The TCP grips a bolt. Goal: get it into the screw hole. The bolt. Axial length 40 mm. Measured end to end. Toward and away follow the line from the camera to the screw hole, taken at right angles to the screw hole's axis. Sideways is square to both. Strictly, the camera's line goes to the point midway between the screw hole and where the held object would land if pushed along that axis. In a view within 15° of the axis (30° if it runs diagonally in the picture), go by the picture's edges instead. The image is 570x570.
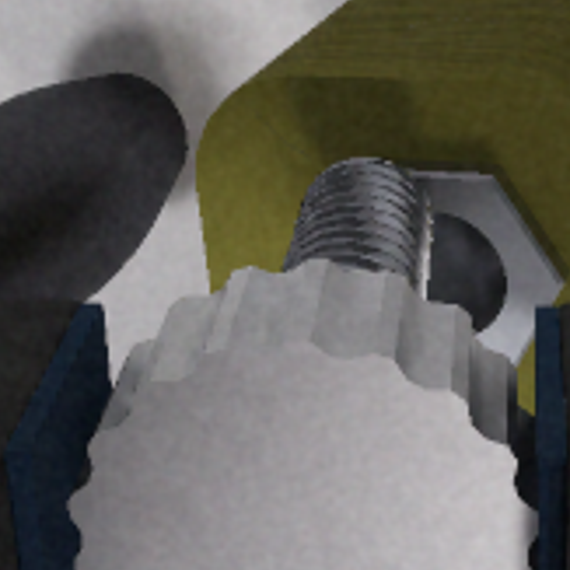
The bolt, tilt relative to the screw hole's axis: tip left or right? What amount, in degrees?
left, 14 degrees
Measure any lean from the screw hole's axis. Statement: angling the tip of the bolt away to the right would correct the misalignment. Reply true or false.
true
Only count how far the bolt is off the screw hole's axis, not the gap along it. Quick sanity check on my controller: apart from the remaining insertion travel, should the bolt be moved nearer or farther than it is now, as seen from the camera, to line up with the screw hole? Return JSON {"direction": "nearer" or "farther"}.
{"direction": "farther"}
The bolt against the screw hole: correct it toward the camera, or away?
away
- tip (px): (367, 214)
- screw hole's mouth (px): (439, 275)
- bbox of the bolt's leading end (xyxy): [302, 155, 432, 271]
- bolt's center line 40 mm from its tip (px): (303, 546)
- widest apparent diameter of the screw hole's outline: 142 px
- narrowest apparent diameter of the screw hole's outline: 118 px
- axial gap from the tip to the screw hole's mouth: 0.003 m
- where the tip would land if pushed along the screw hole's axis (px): (378, 200)
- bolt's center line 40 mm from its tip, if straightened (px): (130, 503)
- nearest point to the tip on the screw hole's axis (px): (429, 291)
